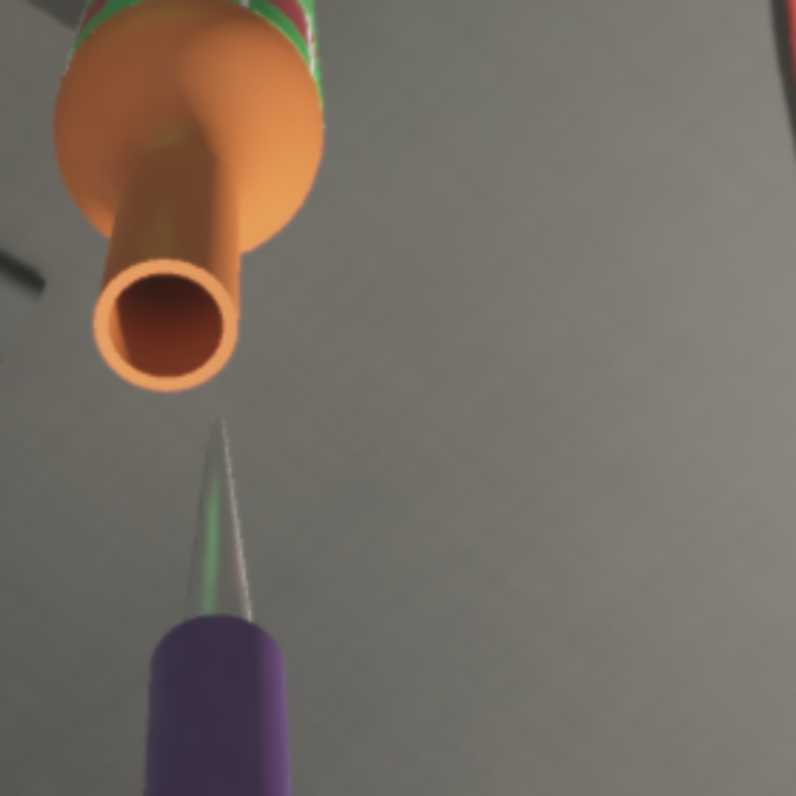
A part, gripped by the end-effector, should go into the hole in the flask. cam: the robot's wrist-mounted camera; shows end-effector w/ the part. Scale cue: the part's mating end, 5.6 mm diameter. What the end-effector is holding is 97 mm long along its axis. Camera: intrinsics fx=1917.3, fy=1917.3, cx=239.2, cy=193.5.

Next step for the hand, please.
Move the part 5.5 mm left and 3.7 mm away from the camera. Then slide it straight in.
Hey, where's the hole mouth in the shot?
[165, 325]
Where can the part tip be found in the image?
[217, 421]
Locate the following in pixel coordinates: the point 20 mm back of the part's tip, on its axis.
[217, 549]
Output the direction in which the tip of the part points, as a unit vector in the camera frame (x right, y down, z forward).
[-0.01, -0.38, 0.92]
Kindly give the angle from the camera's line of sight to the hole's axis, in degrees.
25°
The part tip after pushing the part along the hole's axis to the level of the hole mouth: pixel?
[223, 296]
